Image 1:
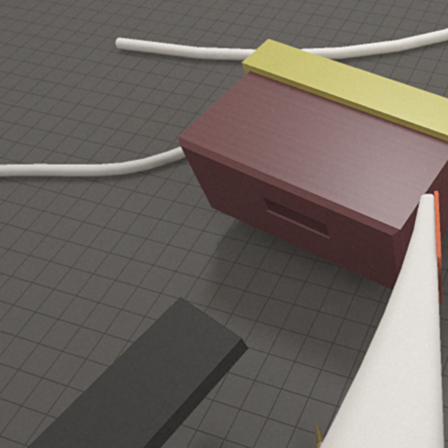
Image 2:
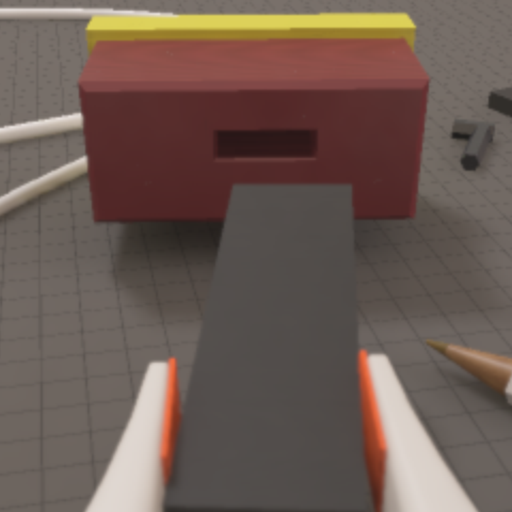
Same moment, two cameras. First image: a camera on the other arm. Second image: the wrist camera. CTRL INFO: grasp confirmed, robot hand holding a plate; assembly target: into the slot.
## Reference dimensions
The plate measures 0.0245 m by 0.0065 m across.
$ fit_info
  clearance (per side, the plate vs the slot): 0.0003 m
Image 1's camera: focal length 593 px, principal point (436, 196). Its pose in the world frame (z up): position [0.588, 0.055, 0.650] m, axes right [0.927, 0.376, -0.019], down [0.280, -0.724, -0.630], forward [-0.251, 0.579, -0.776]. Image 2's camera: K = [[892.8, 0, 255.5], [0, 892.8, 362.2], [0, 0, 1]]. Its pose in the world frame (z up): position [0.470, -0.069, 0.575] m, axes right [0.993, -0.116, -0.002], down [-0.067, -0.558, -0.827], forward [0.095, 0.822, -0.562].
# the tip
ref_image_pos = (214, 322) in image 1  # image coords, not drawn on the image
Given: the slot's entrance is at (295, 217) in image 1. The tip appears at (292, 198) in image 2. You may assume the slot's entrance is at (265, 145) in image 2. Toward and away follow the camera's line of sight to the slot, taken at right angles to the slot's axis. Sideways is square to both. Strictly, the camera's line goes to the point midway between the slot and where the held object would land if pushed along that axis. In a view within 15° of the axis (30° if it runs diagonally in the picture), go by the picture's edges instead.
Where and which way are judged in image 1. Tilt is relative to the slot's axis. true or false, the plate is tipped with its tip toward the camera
true
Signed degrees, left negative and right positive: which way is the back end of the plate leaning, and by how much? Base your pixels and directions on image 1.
-4°
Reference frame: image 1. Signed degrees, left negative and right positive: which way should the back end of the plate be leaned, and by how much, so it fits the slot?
+4°
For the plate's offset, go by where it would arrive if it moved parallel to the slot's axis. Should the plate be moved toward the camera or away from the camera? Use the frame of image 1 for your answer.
away from the camera
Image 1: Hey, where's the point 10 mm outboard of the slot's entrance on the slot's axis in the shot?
(276, 239)
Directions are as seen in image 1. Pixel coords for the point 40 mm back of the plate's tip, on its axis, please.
(95, 446)
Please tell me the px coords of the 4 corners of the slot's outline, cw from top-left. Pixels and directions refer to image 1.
(262, 197), (324, 224), (328, 237), (267, 210)
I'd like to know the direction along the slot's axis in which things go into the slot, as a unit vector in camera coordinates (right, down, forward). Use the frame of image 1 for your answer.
[0.46, -0.69, 0.55]
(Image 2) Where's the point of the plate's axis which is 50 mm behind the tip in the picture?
(281, 326)
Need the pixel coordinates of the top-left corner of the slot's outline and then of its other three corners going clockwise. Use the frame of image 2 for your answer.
(215, 132), (316, 131), (315, 158), (216, 159)
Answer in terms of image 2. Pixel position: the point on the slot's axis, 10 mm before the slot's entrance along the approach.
(266, 160)
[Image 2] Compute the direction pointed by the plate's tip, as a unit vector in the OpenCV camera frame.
[0.07, -0.57, 0.82]
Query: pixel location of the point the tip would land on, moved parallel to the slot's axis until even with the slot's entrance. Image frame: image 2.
(282, 128)
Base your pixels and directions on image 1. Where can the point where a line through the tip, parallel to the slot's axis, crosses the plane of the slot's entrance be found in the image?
(302, 214)
